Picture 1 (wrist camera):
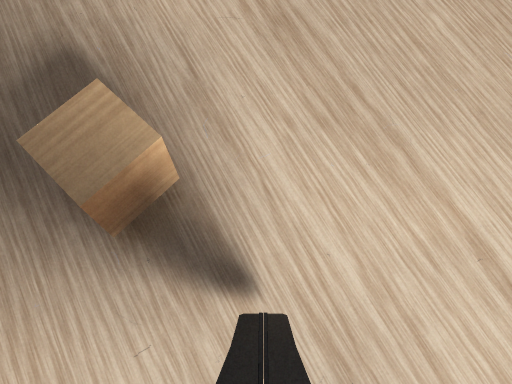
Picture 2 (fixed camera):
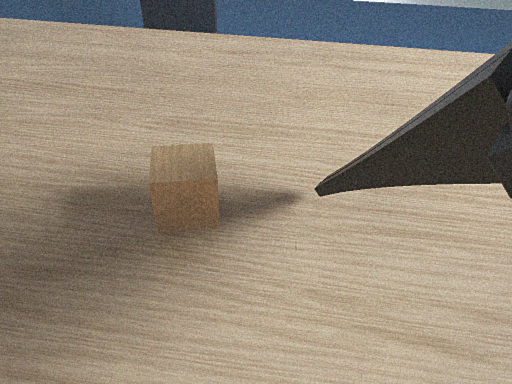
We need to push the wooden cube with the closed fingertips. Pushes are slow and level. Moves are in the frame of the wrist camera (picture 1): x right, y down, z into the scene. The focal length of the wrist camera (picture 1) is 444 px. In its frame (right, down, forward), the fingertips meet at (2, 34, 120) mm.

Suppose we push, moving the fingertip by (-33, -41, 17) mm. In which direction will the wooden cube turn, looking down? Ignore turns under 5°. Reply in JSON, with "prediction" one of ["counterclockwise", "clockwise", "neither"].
{"prediction": "counterclockwise"}

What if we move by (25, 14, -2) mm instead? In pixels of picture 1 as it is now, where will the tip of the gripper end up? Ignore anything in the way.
(356, 374)
